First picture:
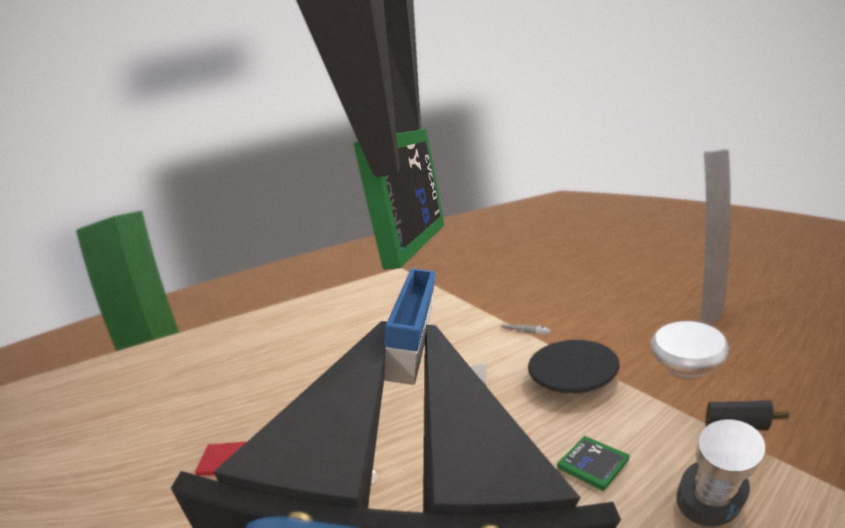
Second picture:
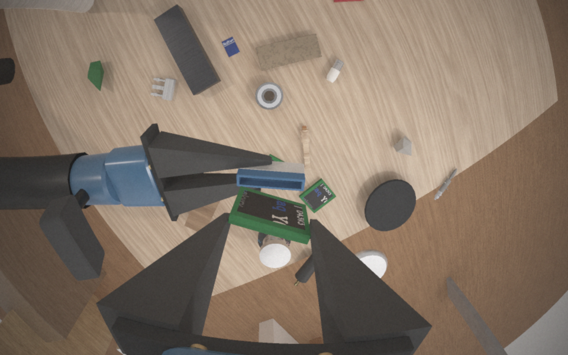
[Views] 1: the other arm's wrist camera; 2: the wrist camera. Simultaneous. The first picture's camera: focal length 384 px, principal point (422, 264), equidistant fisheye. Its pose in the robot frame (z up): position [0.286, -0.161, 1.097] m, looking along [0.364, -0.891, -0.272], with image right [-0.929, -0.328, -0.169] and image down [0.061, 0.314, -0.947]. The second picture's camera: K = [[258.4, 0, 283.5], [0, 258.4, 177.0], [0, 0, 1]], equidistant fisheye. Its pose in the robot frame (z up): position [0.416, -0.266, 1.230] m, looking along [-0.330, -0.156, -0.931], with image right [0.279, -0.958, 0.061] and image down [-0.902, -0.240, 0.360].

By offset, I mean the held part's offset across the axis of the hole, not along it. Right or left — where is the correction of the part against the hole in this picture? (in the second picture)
Left
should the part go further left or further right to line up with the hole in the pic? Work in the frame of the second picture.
further left
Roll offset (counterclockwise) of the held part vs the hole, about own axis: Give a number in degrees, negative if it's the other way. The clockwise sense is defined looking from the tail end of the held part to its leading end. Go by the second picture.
-13
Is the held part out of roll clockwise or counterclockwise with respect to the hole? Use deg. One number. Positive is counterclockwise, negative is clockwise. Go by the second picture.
-13
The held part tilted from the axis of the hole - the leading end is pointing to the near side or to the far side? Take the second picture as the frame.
far side
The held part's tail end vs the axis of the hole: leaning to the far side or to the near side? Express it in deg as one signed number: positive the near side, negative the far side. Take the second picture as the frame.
+16
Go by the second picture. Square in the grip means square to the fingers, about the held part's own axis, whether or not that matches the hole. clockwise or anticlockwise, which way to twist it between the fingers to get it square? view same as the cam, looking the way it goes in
anticlockwise
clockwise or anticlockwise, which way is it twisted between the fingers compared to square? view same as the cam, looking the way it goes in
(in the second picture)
clockwise
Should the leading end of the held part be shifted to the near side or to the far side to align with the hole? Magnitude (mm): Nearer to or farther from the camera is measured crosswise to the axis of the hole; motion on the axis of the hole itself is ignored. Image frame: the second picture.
far side, 0.3 mm
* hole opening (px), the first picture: (414, 294)
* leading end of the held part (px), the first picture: (418, 244)
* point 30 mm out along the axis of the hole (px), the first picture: (420, 218)
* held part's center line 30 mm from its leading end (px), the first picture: (401, 165)
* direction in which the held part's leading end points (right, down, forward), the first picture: [0.19, 0.93, 0.32]
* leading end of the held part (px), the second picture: (272, 199)
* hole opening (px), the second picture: (270, 183)
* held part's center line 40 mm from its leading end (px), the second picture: (269, 228)
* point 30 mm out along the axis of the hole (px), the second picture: (268, 209)
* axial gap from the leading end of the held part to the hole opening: 19.2 mm
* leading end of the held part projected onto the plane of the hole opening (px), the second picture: (273, 183)
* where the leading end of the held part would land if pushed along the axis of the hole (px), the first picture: (414, 291)
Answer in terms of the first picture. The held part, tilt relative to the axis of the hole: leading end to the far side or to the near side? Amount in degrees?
near side, 1 deg
